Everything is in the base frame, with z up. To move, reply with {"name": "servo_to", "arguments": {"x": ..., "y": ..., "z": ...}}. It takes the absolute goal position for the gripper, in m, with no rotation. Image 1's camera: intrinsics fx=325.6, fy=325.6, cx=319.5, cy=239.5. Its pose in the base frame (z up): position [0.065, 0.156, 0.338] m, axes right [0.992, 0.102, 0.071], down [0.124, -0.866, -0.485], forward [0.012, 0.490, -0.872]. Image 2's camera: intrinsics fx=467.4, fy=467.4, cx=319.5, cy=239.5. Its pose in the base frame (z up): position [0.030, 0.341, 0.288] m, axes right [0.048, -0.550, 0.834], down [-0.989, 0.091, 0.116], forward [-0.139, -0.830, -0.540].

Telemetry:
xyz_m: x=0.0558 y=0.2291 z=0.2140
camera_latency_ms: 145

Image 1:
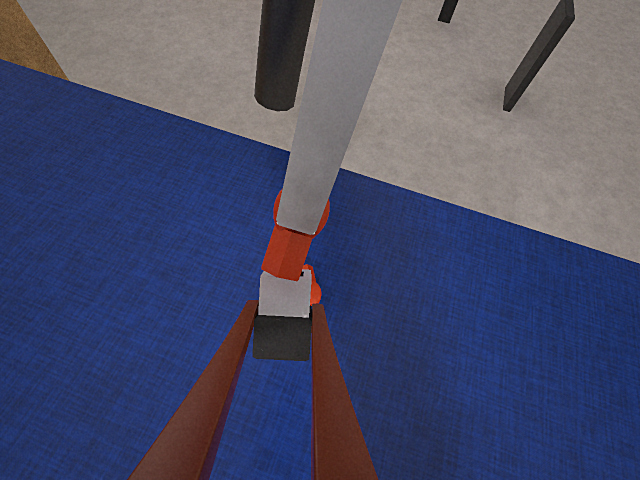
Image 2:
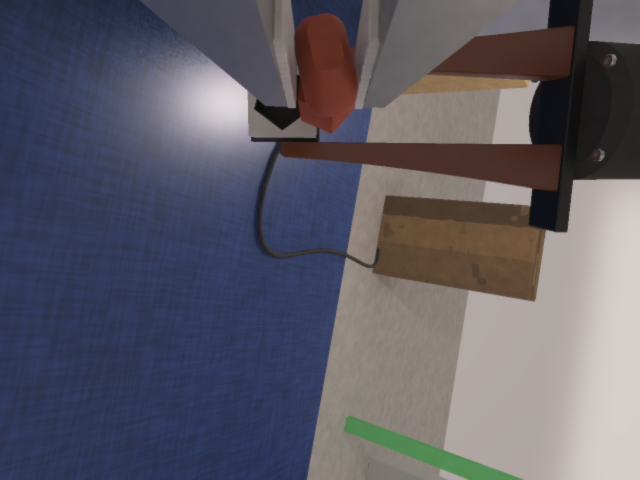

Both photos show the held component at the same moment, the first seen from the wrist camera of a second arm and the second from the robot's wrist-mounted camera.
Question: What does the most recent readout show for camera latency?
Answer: 145 ms
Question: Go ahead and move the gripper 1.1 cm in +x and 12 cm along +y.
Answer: {"name": "servo_to", "arguments": {"x": 0.0668, "y": 0.3491, "z": 0.2140}}
